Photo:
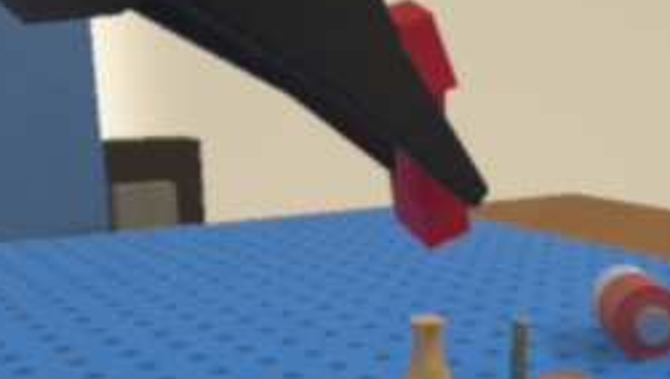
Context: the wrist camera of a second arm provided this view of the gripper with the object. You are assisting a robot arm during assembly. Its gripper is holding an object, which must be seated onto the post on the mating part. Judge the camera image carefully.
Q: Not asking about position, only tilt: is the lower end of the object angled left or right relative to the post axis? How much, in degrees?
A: right, 6°

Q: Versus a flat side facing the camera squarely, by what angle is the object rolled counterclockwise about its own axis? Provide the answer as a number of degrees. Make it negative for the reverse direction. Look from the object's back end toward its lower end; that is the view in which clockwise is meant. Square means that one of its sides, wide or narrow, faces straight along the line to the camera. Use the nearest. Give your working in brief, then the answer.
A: Across its lower end, its midline runs from (411, 235) to (453, 215)
Square to the camera, that would run from (408, 228) to (457, 222)
So it's rolled about 27° counterclockwise
So: +27

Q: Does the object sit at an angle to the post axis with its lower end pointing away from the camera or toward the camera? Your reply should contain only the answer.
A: away
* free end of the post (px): (519, 318)
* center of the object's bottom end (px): (432, 225)
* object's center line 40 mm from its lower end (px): (408, 43)
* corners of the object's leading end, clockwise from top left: (394, 219), (435, 200), (472, 231), (429, 251)
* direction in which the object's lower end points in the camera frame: [0.11, 0.72, 0.69]

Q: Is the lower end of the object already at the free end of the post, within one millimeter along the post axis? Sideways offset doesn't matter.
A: no
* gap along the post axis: 21.9 mm
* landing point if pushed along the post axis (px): (431, 327)
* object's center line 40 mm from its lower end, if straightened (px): (435, 21)
